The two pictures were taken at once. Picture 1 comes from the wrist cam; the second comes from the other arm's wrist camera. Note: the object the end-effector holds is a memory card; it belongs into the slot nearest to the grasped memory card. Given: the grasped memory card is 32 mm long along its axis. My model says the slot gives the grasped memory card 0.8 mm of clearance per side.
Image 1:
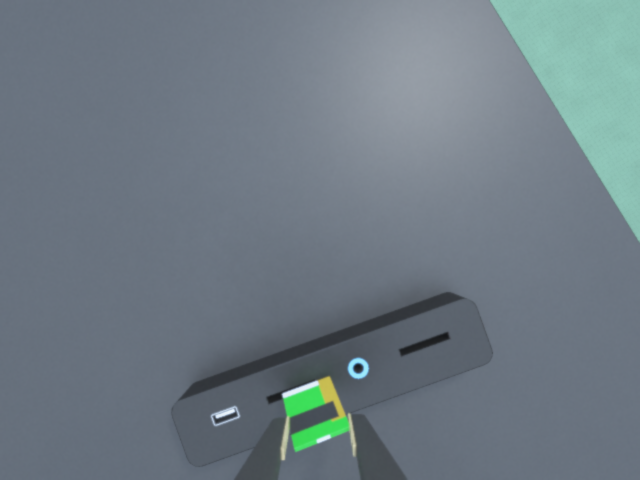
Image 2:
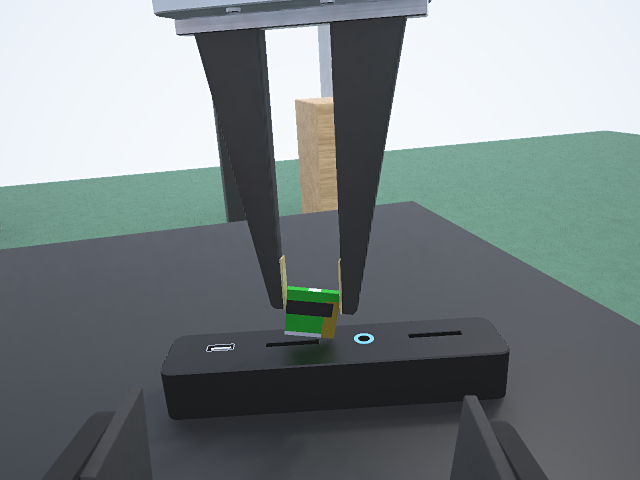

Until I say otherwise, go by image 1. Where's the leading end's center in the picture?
(306, 386)

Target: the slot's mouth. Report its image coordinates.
(291, 392)

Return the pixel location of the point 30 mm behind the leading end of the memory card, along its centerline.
(321, 435)

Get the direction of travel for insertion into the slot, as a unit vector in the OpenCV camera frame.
[0.00, 0.00, 1.00]

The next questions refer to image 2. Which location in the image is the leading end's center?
(309, 335)

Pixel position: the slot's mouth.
(292, 343)

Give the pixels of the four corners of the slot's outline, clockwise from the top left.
(266, 342), (318, 339), (318, 343), (265, 346)

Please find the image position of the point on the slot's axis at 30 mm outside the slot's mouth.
(287, 286)

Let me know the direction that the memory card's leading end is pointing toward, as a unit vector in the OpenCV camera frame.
[-0.09, 0.75, 0.65]

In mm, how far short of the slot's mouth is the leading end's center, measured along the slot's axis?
3.0 mm

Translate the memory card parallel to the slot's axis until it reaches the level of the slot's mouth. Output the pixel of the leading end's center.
(309, 340)

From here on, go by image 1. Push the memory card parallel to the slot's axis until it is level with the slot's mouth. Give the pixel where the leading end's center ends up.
(306, 383)

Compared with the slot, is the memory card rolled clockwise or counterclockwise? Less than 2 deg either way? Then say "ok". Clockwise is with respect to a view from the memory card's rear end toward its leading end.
clockwise

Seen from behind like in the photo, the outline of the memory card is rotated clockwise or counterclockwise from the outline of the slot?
clockwise

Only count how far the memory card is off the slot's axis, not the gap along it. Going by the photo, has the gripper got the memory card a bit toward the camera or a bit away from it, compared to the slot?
A bit toward the camera, 5.0 mm.

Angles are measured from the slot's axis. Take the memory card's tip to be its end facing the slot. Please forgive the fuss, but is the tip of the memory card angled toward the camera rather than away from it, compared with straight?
Yes

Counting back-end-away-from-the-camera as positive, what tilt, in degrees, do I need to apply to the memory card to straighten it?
-17 degrees

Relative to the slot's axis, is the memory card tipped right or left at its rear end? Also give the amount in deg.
right, 16 deg

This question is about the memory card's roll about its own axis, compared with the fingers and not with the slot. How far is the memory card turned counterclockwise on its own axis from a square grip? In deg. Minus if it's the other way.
11

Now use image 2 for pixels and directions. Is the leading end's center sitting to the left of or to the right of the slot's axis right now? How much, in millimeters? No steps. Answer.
right, 8.4 mm
